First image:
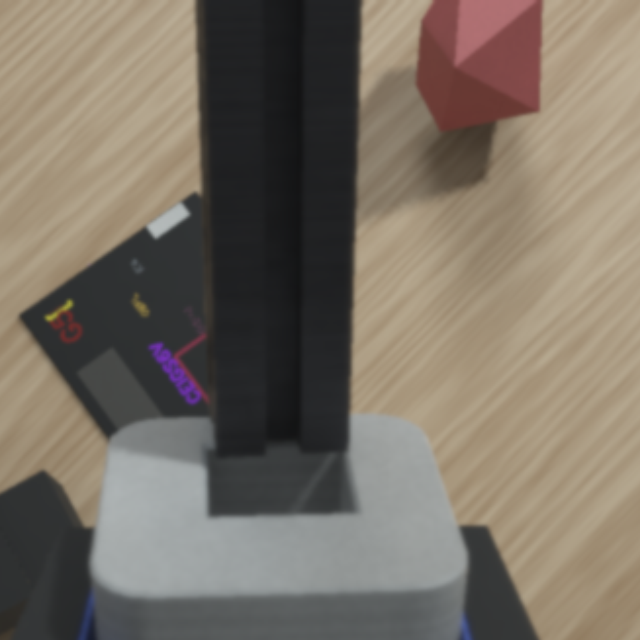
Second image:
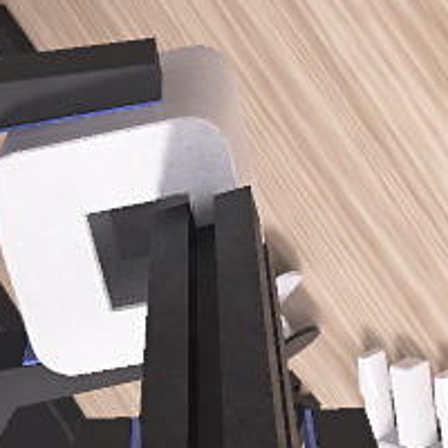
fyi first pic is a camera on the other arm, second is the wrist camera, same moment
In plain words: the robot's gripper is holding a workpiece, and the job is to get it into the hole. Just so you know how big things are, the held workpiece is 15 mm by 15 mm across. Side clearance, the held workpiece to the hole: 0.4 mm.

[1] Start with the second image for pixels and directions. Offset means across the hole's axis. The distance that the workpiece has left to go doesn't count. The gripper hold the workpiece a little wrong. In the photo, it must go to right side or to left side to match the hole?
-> Left side

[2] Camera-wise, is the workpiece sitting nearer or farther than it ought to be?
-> nearer

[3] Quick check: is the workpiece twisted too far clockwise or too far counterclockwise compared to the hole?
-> counterclockwise

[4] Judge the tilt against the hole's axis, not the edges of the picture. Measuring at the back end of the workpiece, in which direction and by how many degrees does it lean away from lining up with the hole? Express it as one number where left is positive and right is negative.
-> -2°
